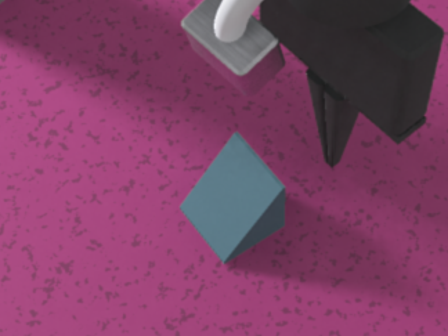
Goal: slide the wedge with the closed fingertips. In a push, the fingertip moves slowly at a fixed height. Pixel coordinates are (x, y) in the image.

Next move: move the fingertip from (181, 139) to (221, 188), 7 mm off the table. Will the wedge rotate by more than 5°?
No
